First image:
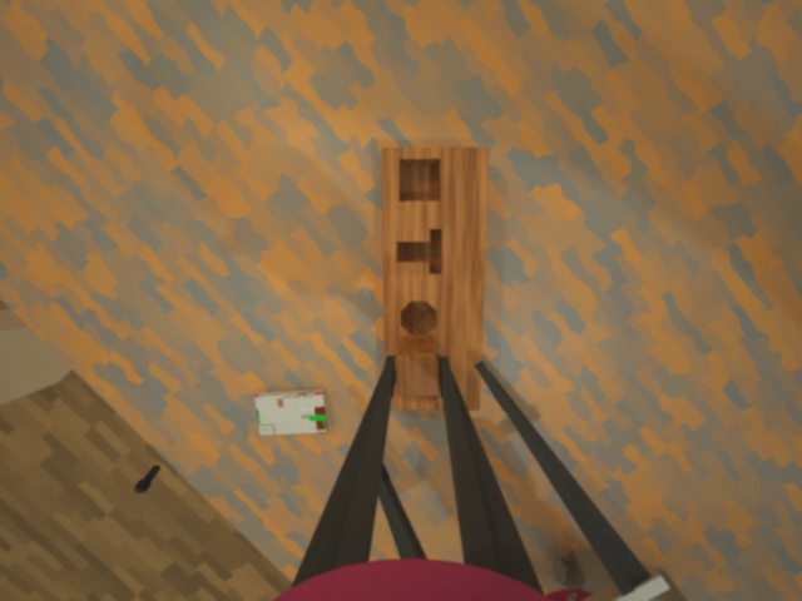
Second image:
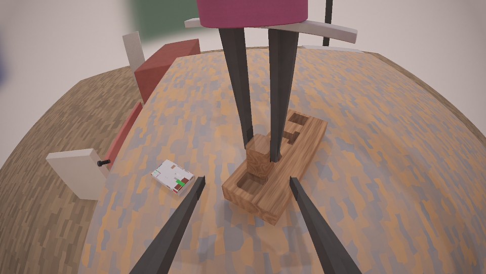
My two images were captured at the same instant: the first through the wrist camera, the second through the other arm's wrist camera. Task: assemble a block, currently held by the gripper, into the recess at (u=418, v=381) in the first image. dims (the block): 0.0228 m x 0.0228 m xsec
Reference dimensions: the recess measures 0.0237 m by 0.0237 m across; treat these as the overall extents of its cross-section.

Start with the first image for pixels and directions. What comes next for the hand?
Twist the block 2° clockwise, as seen from its back end. Shift the block 0.6 mm to the right and 19.5 mm away from the viewer. Then guide it straight in.

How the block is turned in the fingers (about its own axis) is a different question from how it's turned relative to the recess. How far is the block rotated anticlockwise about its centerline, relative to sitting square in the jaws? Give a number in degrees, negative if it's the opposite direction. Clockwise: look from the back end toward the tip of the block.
2
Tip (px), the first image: [417, 352]
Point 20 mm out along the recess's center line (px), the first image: [418, 396]
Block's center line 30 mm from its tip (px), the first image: [417, 372]
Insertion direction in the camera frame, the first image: [0.02, -0.15, 0.99]
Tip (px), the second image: [260, 167]
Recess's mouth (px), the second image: [251, 181]
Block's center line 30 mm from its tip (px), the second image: [261, 147]
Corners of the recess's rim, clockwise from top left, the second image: [248, 168], [267, 178], [255, 194], [234, 184]
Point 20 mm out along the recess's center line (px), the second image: [251, 168]
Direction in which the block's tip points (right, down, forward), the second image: [0.05, 0.76, 0.64]
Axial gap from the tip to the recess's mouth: 0.2 mm
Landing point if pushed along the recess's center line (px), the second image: [260, 168]
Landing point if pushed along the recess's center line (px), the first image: [417, 352]

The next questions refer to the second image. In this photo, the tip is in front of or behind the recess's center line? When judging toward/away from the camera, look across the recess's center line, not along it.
Behind
